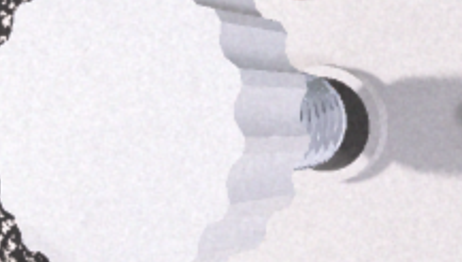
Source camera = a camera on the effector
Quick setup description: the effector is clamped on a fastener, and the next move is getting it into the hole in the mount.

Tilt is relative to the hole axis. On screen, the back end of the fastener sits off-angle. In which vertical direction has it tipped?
Up
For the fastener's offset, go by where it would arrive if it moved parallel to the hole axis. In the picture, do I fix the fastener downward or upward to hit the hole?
Fix it downward in the picture.
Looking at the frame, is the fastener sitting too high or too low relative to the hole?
Too high
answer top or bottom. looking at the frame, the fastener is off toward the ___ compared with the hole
top
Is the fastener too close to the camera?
Yes.
